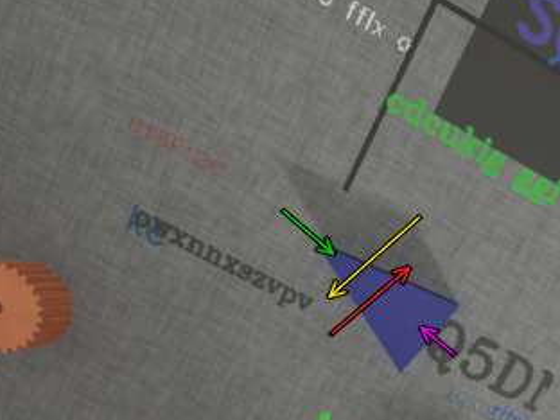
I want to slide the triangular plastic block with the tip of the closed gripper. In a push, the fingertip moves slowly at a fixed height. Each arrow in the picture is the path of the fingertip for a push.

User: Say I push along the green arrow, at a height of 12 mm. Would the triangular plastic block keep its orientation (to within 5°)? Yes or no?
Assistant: Yes
